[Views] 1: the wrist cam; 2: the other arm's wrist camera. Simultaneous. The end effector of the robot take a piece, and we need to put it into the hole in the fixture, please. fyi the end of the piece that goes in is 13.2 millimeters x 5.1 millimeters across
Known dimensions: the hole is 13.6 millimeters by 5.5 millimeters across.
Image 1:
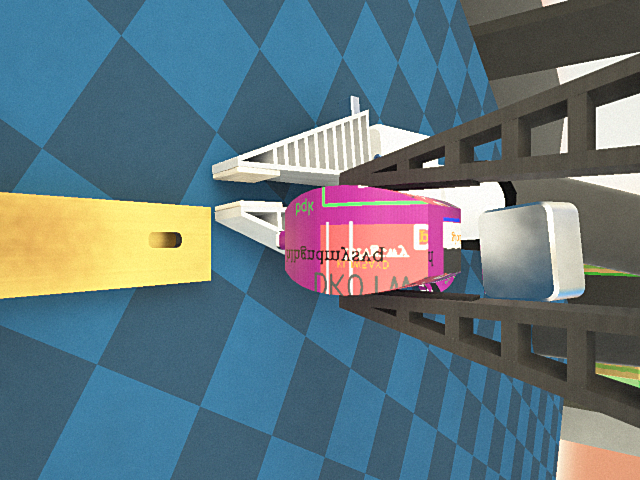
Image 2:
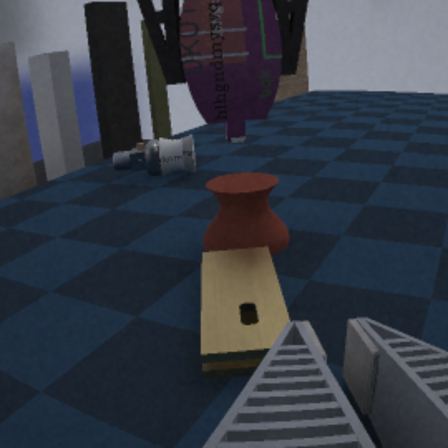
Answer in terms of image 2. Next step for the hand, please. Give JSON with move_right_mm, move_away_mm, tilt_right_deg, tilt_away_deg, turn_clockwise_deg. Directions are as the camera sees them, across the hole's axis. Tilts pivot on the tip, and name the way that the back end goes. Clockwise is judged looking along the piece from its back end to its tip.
{"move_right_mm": 0.0, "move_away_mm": 0.0, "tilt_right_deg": 0, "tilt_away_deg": 0, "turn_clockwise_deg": 0}
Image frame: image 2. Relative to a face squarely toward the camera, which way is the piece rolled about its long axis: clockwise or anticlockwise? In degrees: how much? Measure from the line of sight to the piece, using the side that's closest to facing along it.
Anticlockwise, 3°
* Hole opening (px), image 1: (165, 239)
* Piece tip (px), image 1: (290, 240)
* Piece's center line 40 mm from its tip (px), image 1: (427, 240)
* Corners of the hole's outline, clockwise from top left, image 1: (148, 231), (181, 232), (181, 247), (148, 248)
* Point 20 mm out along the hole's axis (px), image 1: (204, 240)
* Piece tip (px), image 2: (235, 138)
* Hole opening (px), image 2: (248, 313)
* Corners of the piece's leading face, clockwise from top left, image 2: (226, 135), (243, 133), (246, 141), (228, 143)
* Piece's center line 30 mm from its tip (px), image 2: (226, 30)
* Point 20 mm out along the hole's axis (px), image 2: (244, 256)
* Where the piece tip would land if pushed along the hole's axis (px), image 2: (248, 313)
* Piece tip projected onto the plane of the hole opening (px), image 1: (165, 239)
